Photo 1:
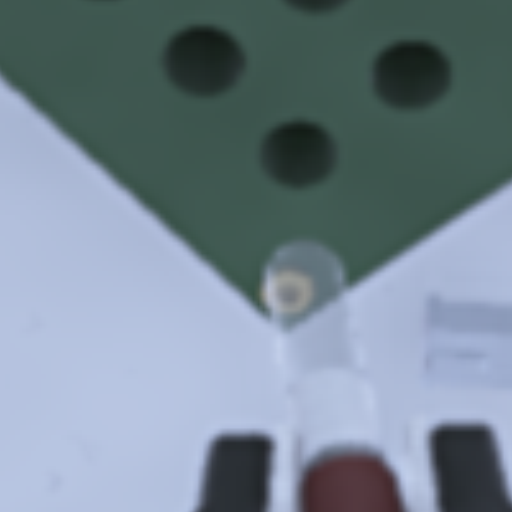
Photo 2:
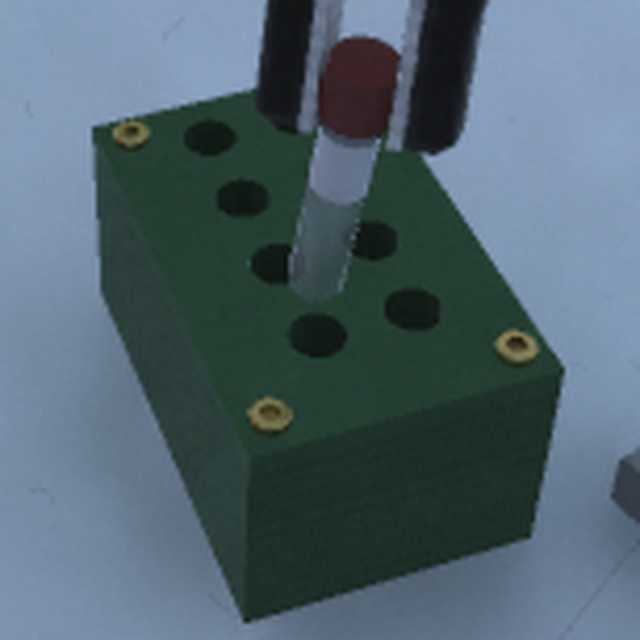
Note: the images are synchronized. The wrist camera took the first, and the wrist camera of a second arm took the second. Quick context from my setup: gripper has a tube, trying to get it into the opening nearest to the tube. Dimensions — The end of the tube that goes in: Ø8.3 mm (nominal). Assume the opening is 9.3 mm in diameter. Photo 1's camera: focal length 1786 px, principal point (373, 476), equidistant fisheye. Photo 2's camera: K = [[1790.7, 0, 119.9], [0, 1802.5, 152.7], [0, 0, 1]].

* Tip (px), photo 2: (314, 282)
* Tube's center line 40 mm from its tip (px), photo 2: (361, 85)
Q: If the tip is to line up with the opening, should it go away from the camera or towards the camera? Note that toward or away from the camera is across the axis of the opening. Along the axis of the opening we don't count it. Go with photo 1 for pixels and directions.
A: Towards
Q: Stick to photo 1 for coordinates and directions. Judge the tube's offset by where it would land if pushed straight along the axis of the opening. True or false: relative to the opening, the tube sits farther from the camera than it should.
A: True
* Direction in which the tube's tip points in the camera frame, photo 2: [-0.08, 0.70, 0.71]
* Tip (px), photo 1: (302, 270)
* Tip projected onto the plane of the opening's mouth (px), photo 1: (301, 187)
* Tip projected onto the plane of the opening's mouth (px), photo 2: (310, 356)
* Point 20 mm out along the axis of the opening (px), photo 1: (298, 257)
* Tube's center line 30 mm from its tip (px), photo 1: (341, 456)
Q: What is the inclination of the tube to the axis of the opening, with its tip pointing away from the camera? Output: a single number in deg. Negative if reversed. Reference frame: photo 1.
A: -0.8
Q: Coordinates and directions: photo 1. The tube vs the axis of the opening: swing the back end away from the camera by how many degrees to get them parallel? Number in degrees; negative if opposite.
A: -0.8
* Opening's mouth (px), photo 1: (298, 155)
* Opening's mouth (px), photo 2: (317, 335)
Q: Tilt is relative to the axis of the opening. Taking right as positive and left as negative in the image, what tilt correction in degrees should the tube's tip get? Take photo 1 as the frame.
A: 7.1°
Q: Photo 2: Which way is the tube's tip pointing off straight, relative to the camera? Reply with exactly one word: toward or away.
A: away
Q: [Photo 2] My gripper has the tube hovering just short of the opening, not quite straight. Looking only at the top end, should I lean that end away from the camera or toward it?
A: Away from the camera.
